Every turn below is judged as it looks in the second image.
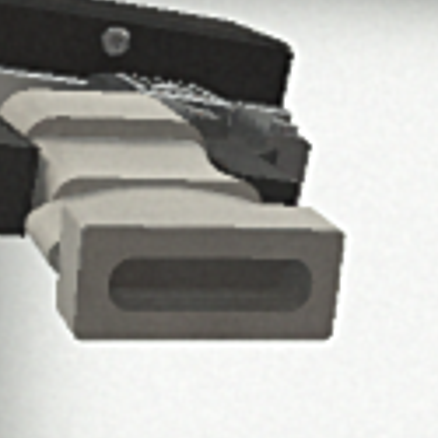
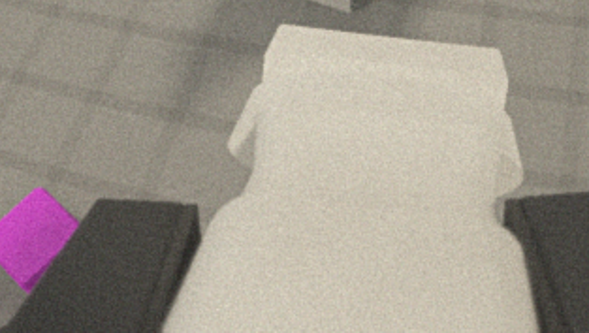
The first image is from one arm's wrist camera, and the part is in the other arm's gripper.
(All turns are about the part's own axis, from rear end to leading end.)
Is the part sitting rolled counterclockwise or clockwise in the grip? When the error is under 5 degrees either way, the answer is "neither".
Clockwise
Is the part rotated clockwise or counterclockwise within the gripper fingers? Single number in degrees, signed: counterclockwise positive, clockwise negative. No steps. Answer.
-6.7
